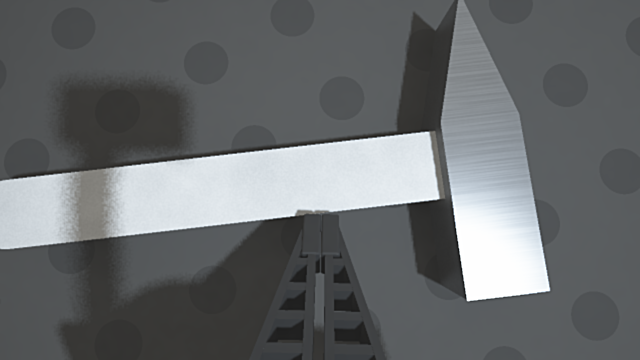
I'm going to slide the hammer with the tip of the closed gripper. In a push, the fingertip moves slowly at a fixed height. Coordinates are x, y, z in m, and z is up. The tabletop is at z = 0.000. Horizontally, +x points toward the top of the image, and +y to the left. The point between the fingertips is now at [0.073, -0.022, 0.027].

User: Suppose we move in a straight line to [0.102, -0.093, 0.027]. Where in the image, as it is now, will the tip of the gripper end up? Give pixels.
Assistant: [496, 152]

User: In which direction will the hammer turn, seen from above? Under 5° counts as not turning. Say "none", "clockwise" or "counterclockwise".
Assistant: none
